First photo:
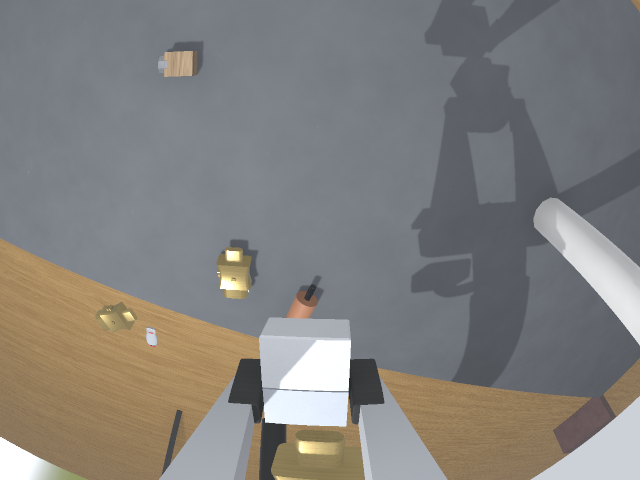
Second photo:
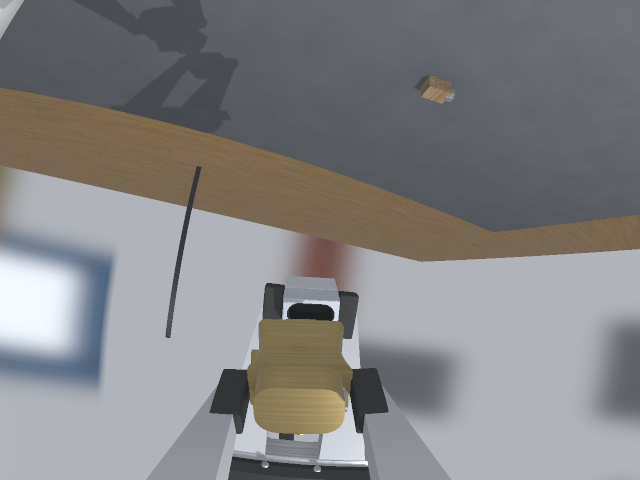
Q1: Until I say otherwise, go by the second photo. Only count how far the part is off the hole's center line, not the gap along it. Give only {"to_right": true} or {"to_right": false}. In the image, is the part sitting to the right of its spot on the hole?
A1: {"to_right": false}

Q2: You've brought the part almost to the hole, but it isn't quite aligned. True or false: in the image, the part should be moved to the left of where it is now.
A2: False

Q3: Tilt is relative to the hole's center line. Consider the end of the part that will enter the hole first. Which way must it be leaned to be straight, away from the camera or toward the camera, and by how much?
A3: Away from the camera, 2°

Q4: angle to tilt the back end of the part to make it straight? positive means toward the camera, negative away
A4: +2°

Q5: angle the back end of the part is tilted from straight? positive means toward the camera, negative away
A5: -2°
